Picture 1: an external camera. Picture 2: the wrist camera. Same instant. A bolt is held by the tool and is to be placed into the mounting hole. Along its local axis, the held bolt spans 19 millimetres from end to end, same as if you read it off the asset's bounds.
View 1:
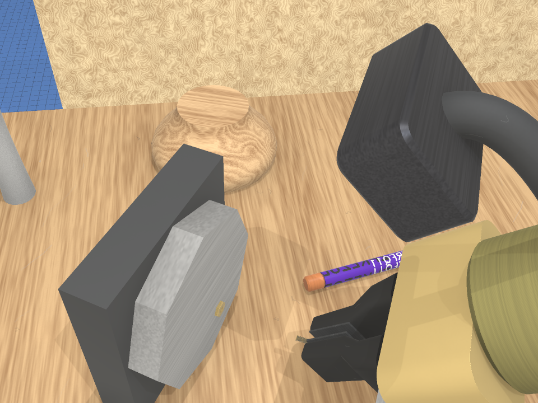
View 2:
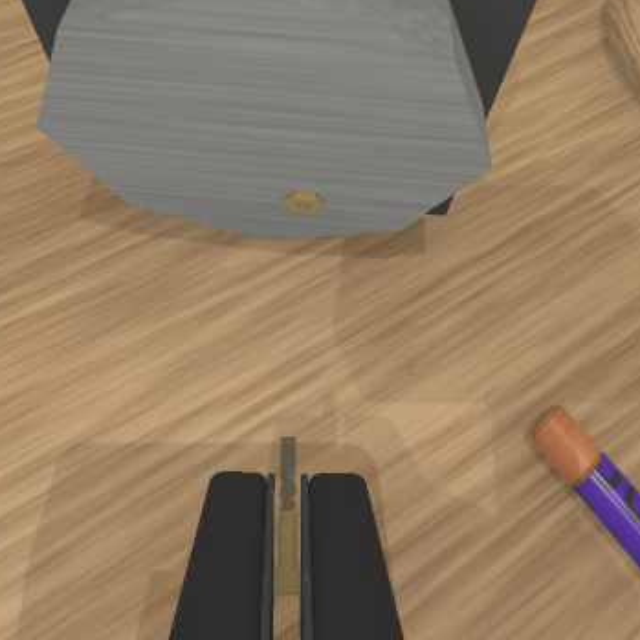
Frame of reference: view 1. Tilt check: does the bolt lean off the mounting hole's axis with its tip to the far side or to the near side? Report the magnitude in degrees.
Unclear from this view: somewhere between 29° to the near side and 2° to the far side. I'd look again from closer, or from another side.
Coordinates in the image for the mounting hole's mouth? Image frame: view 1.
(221, 309)
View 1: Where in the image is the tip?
(296, 337)
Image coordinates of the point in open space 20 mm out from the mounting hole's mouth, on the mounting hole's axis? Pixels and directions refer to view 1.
(257, 323)
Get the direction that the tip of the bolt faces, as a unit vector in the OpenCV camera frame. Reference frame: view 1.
[-0.95, -0.27, 0.18]
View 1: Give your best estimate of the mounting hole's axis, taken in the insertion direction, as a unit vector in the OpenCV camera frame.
[-0.92, -0.31, 0.26]
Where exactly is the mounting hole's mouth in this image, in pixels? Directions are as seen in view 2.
(304, 206)
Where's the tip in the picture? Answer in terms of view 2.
(288, 436)
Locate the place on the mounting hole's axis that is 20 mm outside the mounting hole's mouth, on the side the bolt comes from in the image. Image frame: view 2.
(296, 305)
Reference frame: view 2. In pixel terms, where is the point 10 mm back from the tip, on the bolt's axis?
(287, 515)
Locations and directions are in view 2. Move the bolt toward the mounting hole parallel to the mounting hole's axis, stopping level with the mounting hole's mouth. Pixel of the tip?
(306, 204)
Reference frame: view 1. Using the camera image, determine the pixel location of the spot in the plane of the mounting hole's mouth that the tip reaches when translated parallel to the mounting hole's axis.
(222, 308)
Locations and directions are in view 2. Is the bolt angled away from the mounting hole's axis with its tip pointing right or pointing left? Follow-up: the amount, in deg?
5° left
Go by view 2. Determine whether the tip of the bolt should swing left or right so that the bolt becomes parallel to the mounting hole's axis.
right
